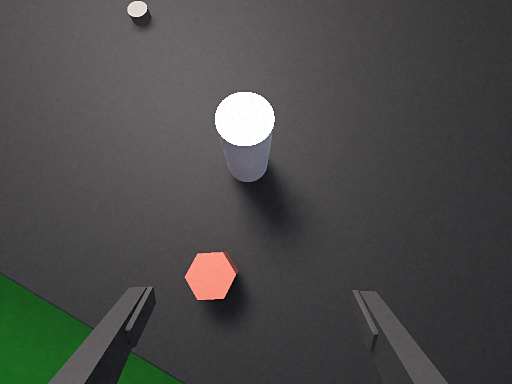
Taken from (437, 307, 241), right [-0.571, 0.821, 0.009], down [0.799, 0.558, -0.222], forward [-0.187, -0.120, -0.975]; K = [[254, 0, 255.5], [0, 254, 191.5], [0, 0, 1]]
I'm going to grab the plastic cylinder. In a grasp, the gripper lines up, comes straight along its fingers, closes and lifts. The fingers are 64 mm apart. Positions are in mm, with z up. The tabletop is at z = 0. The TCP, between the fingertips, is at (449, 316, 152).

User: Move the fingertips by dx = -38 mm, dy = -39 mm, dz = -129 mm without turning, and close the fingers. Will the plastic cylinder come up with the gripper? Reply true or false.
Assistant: false
